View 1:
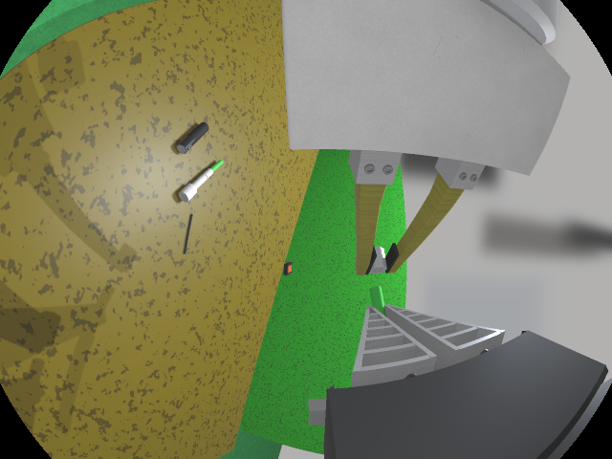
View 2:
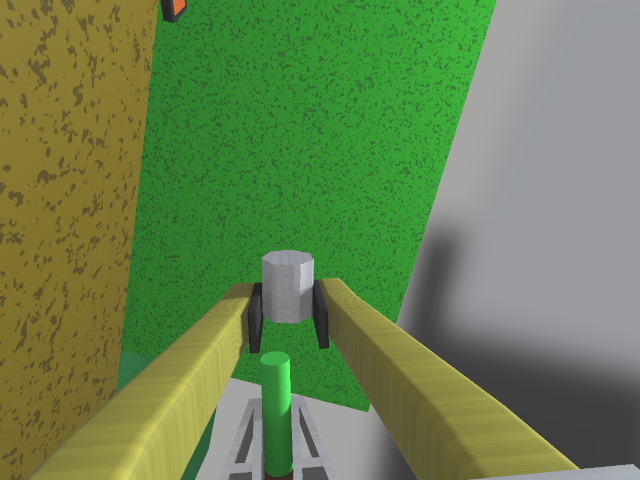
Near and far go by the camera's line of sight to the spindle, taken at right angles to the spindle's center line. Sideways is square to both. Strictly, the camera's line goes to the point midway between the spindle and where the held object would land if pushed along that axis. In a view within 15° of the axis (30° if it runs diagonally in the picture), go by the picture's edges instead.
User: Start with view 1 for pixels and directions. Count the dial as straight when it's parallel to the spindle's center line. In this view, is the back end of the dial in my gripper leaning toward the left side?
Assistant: No

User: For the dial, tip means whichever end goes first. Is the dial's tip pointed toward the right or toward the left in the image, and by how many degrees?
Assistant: Toward the left, 3.4°

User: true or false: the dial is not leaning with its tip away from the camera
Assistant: false

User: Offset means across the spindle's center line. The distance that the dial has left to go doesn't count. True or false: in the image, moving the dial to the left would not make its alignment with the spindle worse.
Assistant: True

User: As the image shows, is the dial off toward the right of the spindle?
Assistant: Yes
